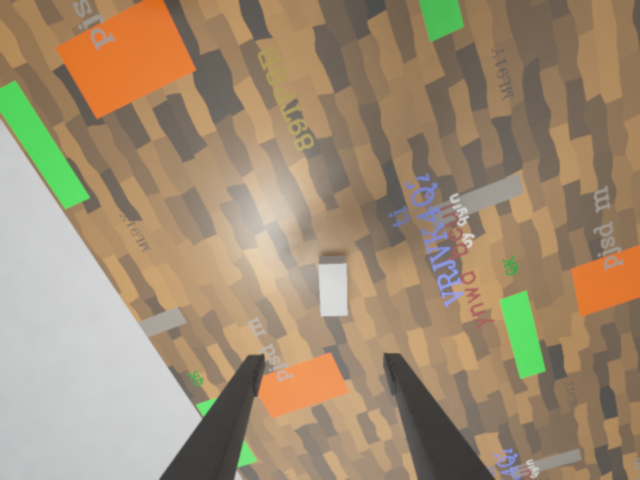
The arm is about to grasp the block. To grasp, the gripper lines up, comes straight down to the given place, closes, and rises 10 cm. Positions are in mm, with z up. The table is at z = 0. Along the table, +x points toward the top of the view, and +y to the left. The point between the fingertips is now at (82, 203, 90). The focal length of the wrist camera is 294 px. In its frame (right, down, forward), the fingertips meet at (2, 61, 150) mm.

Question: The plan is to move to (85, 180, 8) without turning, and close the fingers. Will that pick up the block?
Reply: Yes

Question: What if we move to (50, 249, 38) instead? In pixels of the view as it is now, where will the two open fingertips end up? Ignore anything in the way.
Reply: (216, 348) and (300, 348)

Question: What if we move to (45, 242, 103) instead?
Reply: (186, 441) and (305, 440)

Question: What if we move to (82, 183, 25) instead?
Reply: (308, 299) and (392, 298)

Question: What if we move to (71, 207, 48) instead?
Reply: (271, 331) and (362, 330)
